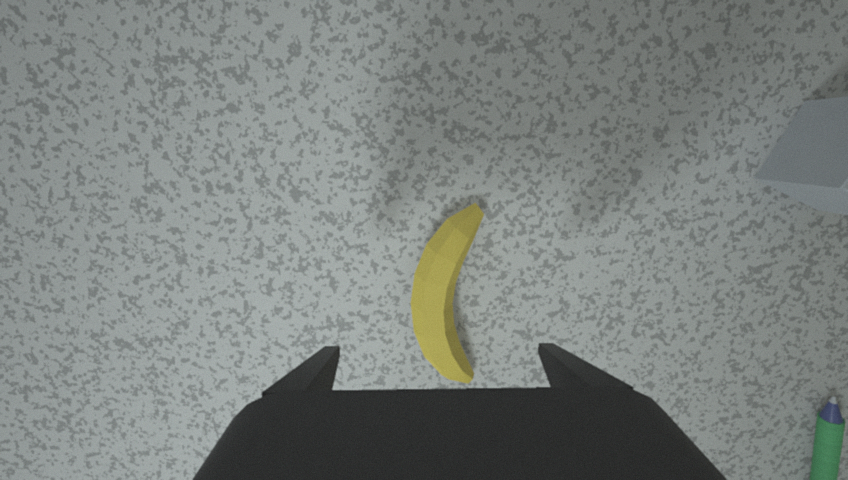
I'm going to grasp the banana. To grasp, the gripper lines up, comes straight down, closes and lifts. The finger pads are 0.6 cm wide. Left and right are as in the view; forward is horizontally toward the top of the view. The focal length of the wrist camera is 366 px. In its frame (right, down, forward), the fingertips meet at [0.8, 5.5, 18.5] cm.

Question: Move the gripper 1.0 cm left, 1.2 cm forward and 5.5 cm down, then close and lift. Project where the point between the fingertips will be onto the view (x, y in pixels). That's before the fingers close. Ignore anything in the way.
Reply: [418, 284]

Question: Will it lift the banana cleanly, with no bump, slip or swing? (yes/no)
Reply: yes
